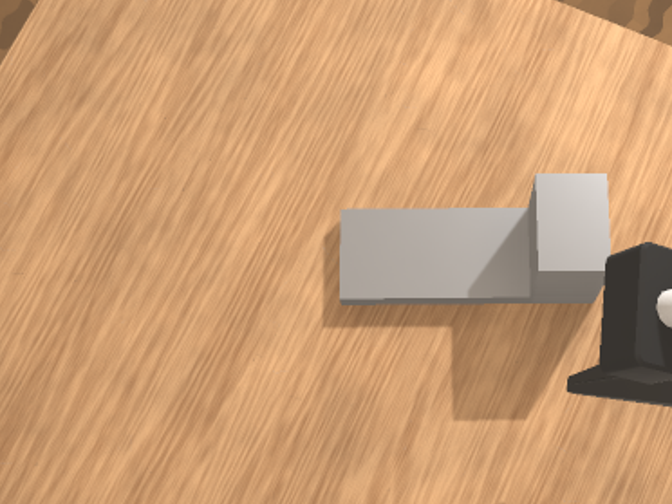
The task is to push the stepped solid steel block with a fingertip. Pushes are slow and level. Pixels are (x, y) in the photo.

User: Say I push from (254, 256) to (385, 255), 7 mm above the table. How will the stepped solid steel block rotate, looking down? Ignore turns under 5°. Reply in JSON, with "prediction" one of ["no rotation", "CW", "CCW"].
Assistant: {"prediction": "no rotation"}
